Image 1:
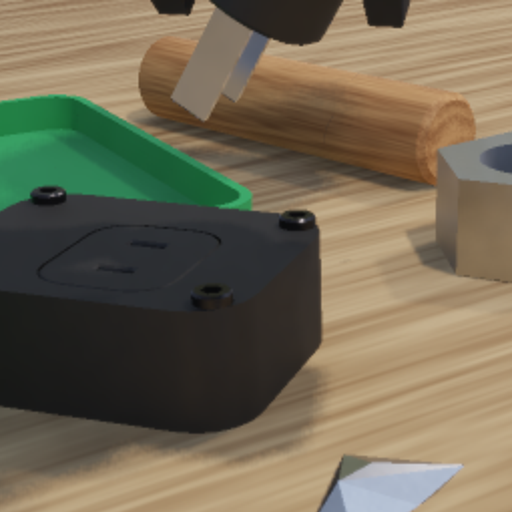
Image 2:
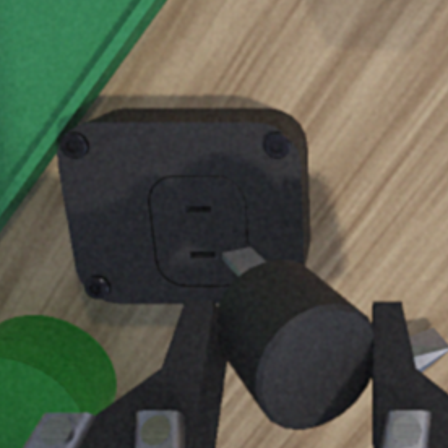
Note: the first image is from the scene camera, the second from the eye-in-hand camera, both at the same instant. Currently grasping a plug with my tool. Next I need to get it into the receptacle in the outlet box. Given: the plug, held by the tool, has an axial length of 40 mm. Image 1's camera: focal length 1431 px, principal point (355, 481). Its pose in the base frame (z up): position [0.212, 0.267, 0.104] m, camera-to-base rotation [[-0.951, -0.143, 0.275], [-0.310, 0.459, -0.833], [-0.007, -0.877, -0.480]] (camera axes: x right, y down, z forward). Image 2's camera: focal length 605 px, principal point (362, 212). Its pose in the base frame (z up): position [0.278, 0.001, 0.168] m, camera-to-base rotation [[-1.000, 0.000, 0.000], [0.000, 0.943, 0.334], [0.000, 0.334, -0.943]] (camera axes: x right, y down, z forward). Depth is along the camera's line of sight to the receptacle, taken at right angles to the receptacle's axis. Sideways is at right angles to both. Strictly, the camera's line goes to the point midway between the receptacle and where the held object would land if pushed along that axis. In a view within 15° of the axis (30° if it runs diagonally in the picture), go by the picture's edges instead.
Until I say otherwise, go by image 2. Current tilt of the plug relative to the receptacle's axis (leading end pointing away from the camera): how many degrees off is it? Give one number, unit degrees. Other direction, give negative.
17.3
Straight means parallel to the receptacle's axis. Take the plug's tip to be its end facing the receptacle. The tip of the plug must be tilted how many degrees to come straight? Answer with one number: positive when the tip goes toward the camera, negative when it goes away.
+17.3°
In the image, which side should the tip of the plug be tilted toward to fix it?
Right
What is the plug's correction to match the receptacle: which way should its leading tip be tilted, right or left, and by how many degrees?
Right, 26.0 degrees
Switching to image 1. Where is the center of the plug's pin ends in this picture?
(204, 100)
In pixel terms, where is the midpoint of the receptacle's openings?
(131, 256)
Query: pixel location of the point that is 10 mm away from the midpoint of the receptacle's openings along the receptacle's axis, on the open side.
(126, 199)
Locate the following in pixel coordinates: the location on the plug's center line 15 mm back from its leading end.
(246, 19)
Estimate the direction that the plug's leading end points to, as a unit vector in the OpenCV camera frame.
[-0.48, 0.68, 0.55]
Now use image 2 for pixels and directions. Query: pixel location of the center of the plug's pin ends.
(238, 279)
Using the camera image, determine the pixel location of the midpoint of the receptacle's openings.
(199, 232)
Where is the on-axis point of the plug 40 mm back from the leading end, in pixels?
(322, 370)
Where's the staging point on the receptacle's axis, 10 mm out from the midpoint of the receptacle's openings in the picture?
(189, 247)
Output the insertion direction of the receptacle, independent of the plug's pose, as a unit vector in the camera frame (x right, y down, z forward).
[0.00, -0.33, 0.94]
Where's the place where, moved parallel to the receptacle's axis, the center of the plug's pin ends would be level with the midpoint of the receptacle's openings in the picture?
(258, 233)
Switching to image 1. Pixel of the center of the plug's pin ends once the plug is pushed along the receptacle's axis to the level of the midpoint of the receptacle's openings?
(214, 265)
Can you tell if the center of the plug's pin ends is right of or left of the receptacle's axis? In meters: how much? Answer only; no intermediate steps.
Right, 0.014 m
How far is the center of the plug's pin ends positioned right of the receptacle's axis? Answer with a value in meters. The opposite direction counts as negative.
0.014
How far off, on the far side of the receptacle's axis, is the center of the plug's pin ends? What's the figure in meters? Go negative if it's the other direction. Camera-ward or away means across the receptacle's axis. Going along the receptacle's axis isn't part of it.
-0.007
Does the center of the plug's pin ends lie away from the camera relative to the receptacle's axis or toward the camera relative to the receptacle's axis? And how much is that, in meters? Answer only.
Toward, 0.007 m
